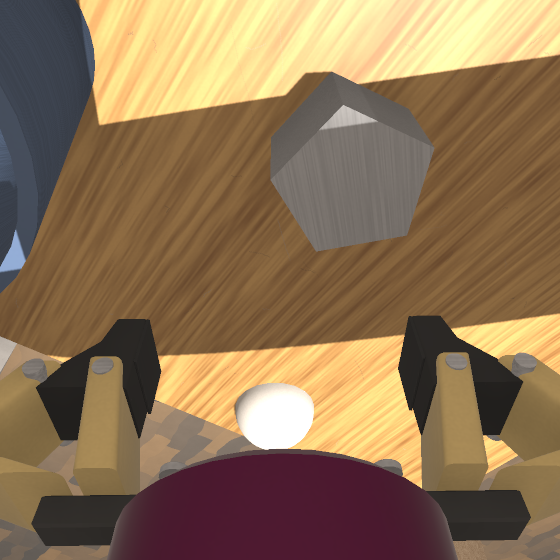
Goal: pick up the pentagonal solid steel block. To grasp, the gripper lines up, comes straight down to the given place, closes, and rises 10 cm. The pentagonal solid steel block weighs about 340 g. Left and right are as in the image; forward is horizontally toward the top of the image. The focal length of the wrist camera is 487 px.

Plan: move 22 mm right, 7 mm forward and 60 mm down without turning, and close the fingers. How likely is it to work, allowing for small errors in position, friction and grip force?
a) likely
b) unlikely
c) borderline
c
